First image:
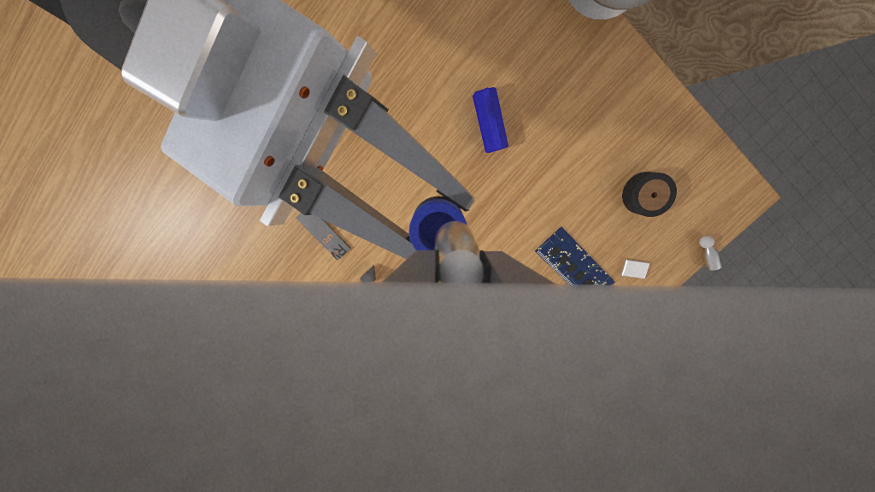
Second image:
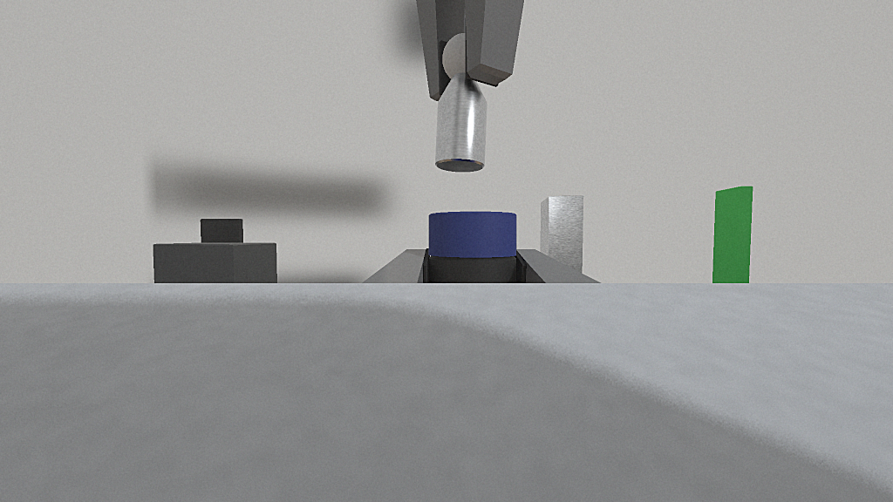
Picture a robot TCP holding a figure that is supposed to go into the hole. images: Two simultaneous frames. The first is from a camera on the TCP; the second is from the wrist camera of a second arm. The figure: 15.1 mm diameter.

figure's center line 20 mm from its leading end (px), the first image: [457, 257]
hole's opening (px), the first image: [438, 231]
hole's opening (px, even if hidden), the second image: [472, 214]
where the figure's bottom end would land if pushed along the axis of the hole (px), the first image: [452, 231]
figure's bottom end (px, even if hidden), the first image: [454, 239]
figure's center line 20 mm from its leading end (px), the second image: [462, 101]
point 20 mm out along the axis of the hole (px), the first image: [438, 243]
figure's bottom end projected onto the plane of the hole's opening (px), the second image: [459, 215]
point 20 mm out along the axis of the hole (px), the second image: [472, 144]
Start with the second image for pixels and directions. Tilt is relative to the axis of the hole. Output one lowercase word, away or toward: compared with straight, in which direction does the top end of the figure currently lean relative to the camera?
away
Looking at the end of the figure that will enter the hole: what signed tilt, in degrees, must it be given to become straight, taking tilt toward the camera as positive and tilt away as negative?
-3°
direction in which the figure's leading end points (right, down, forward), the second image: [-0.05, 1.00, 0.00]
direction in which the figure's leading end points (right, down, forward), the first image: [-0.01, -0.32, 0.95]
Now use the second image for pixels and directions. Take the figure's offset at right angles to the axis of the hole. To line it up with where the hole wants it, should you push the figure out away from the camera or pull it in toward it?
Pull in
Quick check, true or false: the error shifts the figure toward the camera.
False
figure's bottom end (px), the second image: [459, 166]
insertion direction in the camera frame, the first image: [0.00, -0.26, 0.97]
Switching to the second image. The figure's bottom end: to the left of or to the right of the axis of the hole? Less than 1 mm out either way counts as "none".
left
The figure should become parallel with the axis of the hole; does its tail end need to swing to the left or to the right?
left
